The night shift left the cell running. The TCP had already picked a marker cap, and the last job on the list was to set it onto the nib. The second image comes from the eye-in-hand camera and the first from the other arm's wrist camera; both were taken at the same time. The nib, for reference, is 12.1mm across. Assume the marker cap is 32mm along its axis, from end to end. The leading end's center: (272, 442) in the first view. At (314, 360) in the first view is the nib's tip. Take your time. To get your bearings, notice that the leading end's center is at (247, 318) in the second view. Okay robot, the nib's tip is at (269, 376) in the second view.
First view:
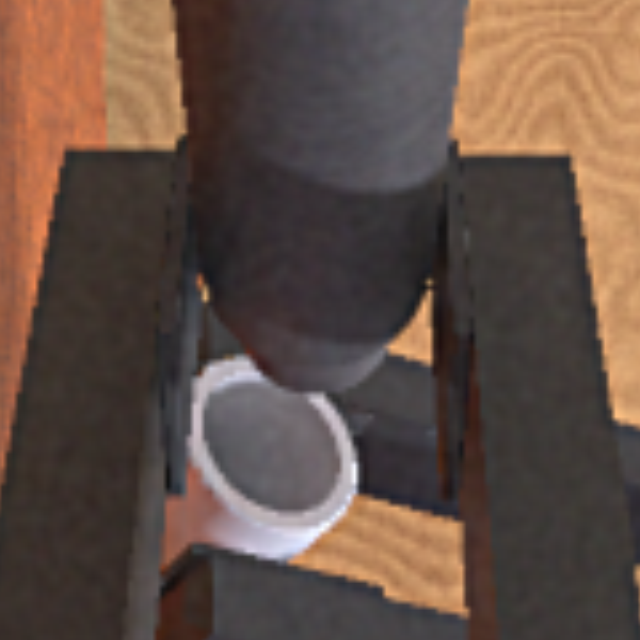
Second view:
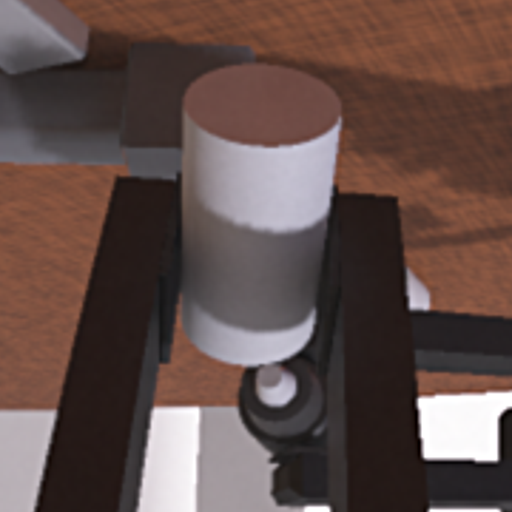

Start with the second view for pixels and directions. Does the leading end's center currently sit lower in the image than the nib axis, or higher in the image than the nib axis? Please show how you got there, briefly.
Leading end at (247, 318), nib at (269, 376)
Gap along the axis ≈ 17.6 mm
Pushed straight on, it lands at (268, 352)
Its miss has a component of 23.5 px up in the image
Scale that way ≈ 6.8 px/mm
Offset = 23.5 / 6.8 = 3.5 mm
=> Higher
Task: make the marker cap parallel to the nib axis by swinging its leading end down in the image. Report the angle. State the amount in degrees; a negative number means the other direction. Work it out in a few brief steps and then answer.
Leading end at (247, 318)
30 mm back along its center line: (261, 116)
If it were straight, that would be at (194, 232)
The difference has a component of 130.5 px up in the image
At about 8.84 px/mm, that's 130.5 / 8.84 = 14.8 mm
Its back end leans asin(14.8 / 30) = 30° that way, so its leading end points down in the image
=> -30
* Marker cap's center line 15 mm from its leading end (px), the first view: (191, 522)
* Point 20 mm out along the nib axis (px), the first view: (313, 455)
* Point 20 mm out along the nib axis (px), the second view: (244, 339)
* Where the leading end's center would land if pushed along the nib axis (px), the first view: (268, 357)
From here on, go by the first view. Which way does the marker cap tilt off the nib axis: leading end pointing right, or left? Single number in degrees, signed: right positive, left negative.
30
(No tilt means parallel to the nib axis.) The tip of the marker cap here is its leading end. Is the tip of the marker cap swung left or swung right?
It's swung right.
